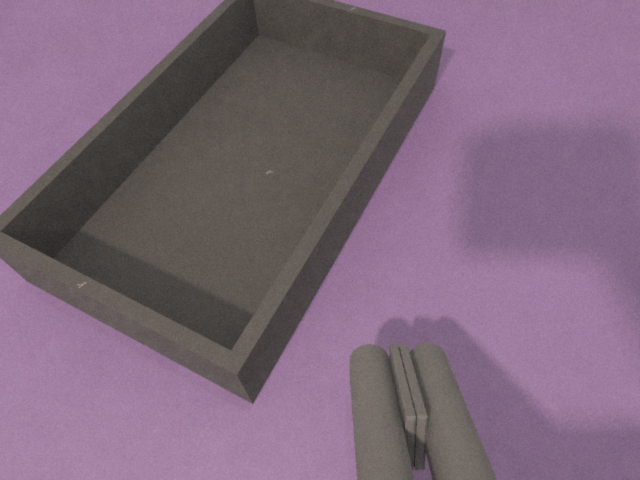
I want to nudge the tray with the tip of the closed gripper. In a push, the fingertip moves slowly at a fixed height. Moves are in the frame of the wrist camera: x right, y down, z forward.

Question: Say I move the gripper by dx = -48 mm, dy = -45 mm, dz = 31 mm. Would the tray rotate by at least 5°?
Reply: Yes
